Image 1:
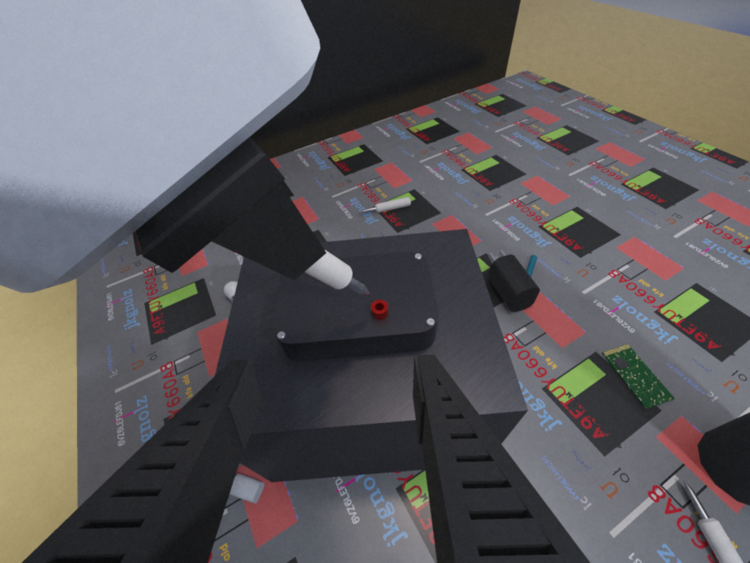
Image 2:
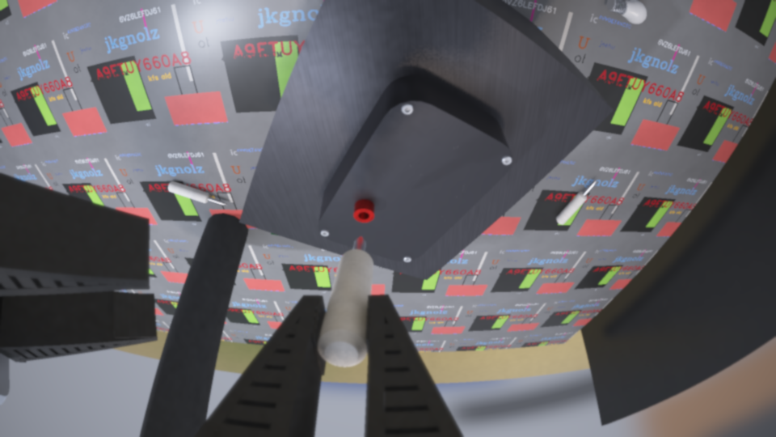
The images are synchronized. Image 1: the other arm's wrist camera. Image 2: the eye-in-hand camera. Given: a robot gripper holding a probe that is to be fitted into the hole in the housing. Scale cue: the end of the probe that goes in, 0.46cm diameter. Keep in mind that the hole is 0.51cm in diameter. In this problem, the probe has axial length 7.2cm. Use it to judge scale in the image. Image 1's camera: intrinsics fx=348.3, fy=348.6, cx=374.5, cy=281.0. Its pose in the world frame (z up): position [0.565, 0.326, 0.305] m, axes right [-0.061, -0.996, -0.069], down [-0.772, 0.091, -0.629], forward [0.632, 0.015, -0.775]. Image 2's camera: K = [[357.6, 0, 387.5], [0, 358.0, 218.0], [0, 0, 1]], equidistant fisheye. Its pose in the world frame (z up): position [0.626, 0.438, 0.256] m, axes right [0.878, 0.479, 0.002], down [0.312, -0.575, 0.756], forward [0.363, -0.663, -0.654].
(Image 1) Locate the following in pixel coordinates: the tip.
[368, 293]

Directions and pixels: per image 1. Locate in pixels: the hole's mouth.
[379, 306]

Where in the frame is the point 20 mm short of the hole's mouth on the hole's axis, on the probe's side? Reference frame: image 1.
[377, 283]

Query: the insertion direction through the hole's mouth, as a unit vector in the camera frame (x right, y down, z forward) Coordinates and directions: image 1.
[0.07, 0.63, 0.77]

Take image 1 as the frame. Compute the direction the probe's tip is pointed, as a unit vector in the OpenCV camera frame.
[0.48, 0.32, 0.82]

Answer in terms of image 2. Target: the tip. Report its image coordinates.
[361, 236]

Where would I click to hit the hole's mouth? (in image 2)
[363, 215]

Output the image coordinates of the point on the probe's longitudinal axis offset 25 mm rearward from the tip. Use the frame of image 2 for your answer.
[356, 264]

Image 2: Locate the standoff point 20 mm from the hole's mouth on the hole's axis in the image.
[361, 252]

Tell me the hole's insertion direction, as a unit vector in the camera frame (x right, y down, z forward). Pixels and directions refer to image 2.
[0.00, -0.76, 0.65]

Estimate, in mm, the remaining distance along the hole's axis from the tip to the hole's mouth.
16.0 mm

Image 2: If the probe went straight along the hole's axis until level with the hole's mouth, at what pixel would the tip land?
[363, 207]

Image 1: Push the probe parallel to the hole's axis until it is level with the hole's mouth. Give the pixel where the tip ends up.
[371, 311]

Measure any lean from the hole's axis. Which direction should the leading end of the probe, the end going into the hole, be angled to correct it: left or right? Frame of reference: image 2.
left

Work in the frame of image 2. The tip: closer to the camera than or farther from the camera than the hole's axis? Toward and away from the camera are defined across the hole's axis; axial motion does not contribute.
Closer

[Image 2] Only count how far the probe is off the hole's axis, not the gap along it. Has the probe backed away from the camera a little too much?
No

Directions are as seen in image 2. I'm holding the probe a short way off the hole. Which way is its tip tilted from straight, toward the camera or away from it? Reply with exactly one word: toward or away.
away

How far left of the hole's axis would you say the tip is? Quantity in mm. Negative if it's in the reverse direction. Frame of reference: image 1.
4.7
